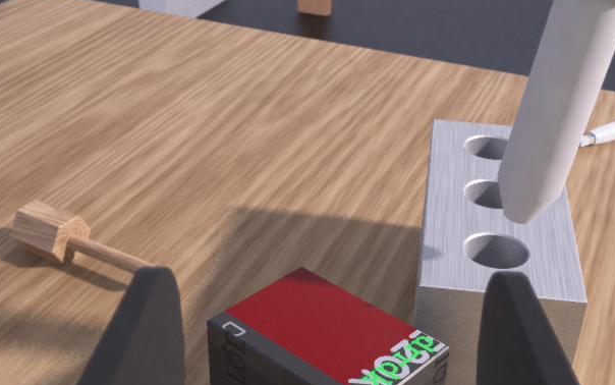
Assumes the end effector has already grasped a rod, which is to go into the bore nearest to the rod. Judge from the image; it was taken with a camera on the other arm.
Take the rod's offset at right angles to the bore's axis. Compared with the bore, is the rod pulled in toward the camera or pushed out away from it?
Pulled in
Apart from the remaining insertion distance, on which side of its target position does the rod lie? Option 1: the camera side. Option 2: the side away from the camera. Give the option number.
1
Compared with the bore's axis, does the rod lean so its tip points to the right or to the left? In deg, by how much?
8 deg left
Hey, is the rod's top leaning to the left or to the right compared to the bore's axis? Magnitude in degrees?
8 deg right
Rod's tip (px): (517, 216)
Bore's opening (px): (496, 250)
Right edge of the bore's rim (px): (527, 255)
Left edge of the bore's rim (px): (464, 244)
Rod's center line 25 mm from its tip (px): (543, 141)
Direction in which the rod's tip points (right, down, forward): [-0.19, 0.81, 0.55]
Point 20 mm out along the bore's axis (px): (505, 193)
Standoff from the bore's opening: 16 mm
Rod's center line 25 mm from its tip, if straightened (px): (530, 139)
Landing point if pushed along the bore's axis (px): (509, 263)
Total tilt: 8 deg
